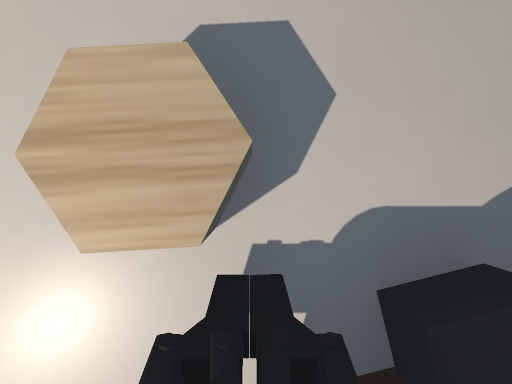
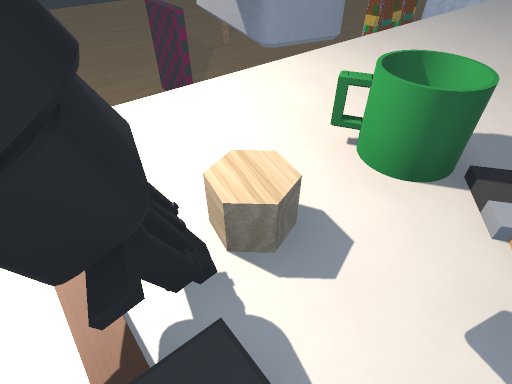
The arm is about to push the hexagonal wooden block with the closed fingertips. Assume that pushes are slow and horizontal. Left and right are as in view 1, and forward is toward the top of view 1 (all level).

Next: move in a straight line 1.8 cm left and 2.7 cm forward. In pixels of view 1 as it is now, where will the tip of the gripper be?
(197, 211)

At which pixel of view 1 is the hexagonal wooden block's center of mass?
(156, 155)

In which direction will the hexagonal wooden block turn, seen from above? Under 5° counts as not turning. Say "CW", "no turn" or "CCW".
no turn

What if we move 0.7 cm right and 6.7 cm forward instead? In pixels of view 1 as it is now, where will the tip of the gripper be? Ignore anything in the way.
(269, 99)

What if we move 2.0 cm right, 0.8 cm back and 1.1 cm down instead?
(300, 300)
